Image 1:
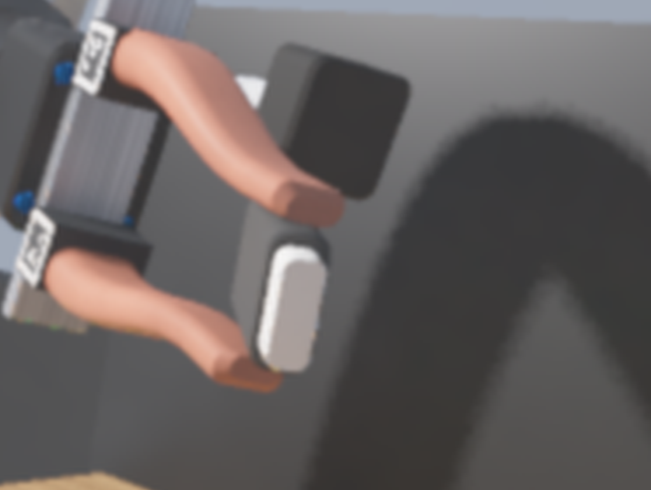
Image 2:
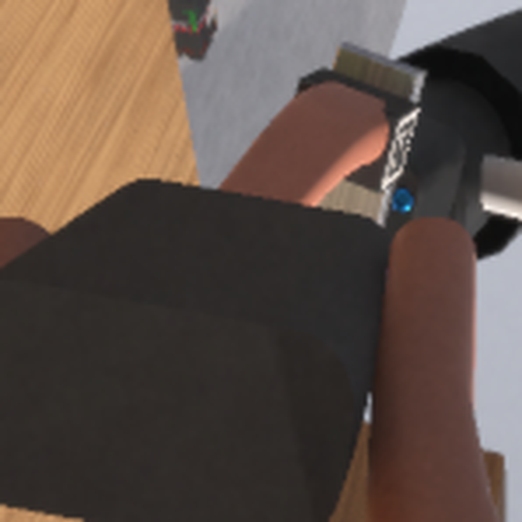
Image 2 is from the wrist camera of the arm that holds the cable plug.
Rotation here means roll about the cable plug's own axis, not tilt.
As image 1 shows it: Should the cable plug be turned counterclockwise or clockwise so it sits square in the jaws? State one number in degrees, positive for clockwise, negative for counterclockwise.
9
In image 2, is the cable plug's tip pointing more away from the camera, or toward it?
away
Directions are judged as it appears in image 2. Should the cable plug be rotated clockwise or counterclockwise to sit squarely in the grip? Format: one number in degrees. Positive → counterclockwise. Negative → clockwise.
9
